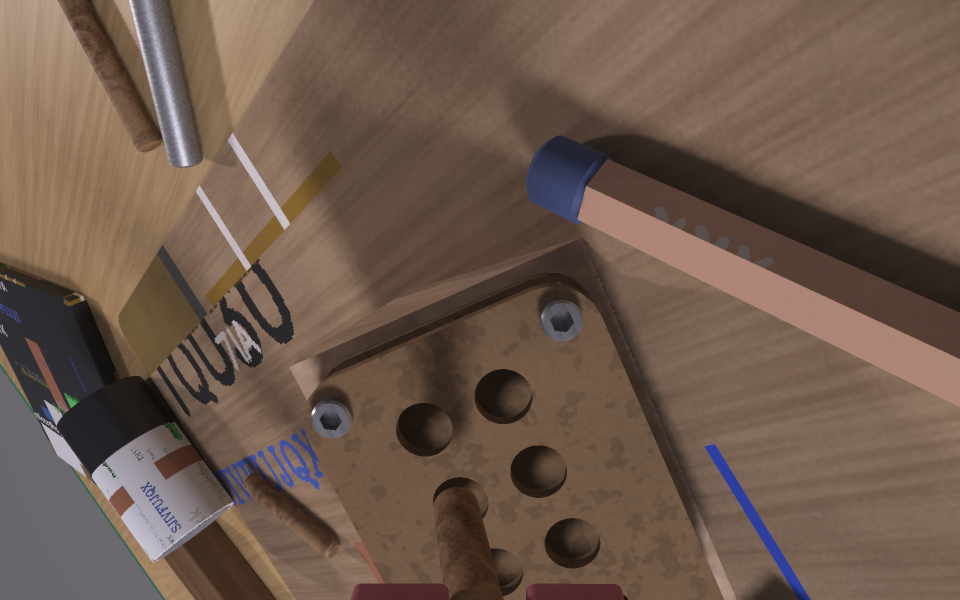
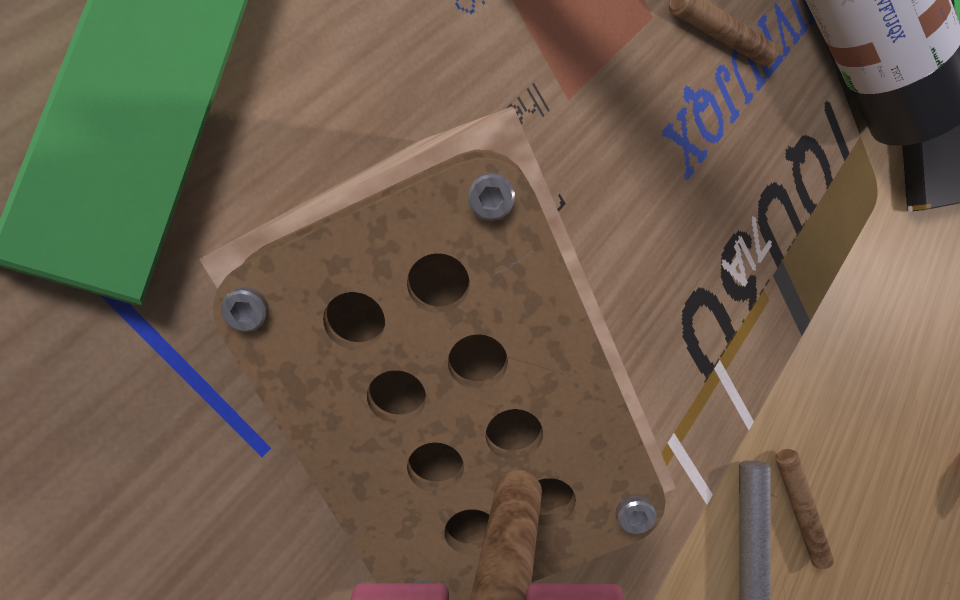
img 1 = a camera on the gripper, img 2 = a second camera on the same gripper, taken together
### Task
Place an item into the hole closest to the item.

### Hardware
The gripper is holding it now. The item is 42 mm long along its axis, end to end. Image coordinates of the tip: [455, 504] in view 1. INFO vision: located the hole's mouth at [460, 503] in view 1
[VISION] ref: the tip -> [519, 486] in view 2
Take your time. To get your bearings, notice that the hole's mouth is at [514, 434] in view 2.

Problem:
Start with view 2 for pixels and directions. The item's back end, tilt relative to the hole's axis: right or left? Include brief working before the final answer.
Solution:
Tip at [519, 486]
20 mm back along its center line: [502, 585]
If it were straight, that would be at [532, 588]
The difference has a component of 30.0 px left
At about 8.73 px/mm, that's 30.0 / 8.73 = 3.4 mm
Its back end leans asin(3.4 / 20) = 10° that way, so its tip points right
So: Left

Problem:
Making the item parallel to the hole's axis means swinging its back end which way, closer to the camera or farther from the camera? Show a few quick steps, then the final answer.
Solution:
Tip at [519, 486]
20 mm back along its center line: [502, 585]
If it were straight, that would be at [532, 588]
The difference has a component of 4.4 px closer to the camera
At about 7.07 px/mm, that's 4.4 / 7.07 = 0.6 mm
Its back end leans asin(0.6 / 20) = 2° that way, so its tip points farther from the camera
So: Farther

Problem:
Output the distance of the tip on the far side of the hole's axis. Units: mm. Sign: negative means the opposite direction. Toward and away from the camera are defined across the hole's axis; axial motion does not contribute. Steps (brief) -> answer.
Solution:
View 2: tip at [519, 486], hole at [514, 434]
View 1: tip at [455, 504], hole at [460, 503]
Let g be the gap along the axis, d the offset away from view 2's camera, and s the offset to the right in view 2
s ≈ -0.3 mm
In view 2 it looks 7.2 mm out along the axis: 0.5 g + 0.86 d = 7.2
In view 1 it looks 0.3 mm out along the axis: 0.48 g - 0.85 d + 0.23 s = 0.3
Solving: g = 7.7 mm, d = 3.9 mm
So: 3.9

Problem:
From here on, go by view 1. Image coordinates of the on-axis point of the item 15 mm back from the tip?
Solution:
[467, 566]

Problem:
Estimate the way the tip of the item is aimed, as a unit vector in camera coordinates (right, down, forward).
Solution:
[-0.13, -0.21, 0.97]

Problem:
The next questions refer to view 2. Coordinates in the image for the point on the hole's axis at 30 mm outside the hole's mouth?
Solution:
[533, 574]

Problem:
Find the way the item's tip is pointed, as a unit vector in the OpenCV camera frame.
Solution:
[0.15, -0.31, 0.94]

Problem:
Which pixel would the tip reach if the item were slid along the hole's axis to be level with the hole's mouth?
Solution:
[515, 457]

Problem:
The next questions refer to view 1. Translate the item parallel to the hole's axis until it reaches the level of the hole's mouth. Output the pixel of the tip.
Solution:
[458, 479]
